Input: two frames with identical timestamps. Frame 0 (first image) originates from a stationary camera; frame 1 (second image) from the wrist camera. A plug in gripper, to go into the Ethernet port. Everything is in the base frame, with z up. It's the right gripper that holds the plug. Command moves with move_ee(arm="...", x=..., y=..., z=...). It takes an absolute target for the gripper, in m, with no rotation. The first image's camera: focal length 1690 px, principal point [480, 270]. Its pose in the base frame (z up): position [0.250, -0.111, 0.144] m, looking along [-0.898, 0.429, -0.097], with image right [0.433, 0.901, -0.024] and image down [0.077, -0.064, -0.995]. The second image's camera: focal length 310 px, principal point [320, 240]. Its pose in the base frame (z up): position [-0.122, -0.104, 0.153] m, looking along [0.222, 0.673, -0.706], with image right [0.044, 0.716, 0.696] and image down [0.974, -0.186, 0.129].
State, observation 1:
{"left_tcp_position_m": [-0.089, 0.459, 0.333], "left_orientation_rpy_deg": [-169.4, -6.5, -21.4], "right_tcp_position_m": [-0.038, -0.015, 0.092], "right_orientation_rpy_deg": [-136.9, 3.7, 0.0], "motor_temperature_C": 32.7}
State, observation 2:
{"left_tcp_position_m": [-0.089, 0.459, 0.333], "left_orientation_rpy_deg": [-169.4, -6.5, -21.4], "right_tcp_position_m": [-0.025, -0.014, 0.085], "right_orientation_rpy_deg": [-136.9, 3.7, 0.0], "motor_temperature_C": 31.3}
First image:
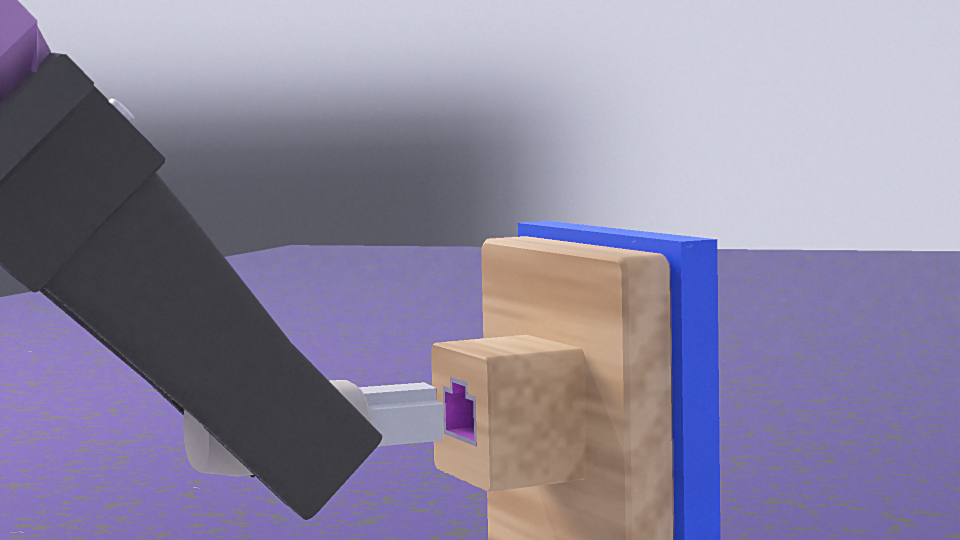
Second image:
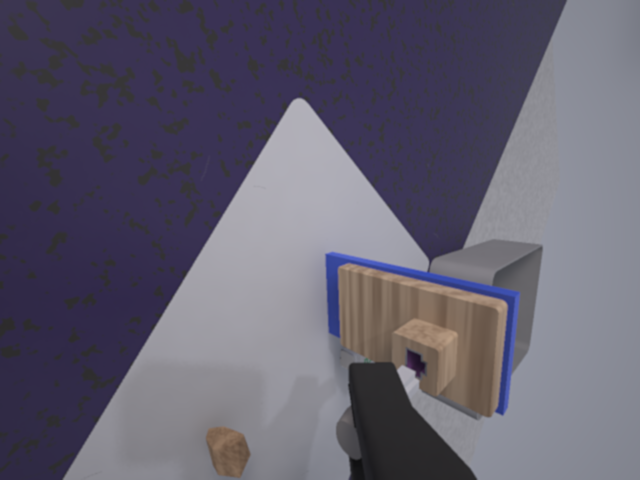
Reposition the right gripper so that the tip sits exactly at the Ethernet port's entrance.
move_ee(arm="right", x=-0.029, y=-0.007, z=0.084)
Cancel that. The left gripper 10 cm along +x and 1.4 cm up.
move_ee(arm="left", x=0.011, y=0.459, z=0.347)
